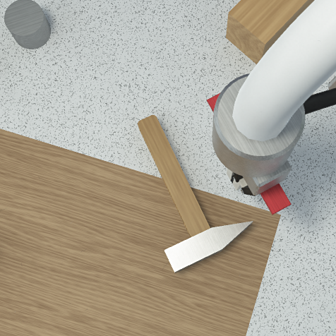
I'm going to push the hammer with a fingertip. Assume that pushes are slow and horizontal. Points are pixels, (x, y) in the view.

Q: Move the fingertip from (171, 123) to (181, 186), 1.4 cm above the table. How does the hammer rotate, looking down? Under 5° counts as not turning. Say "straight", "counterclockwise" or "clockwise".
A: counterclockwise
